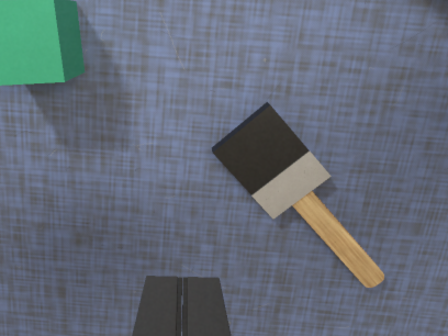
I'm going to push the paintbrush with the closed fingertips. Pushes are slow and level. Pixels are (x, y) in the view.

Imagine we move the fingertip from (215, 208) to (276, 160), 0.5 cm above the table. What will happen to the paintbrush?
It slides, and turns clockwise by about 25° (seen from above).
